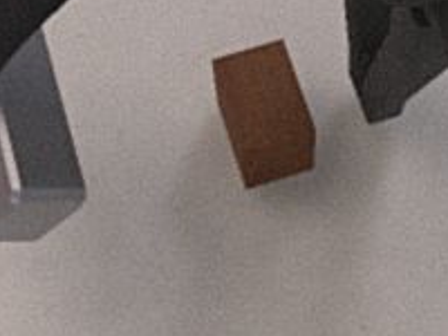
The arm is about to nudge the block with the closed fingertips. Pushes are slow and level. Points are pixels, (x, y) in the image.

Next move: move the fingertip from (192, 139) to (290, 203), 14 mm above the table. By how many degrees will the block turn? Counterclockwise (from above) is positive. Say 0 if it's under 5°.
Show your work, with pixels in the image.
In the image, it goes mostly right.
The center of mass is at (264, 115).
The push's line passes below the center of mass.
Pushing right, below the center of mass, turns it counterclockwise.
Answer: 31
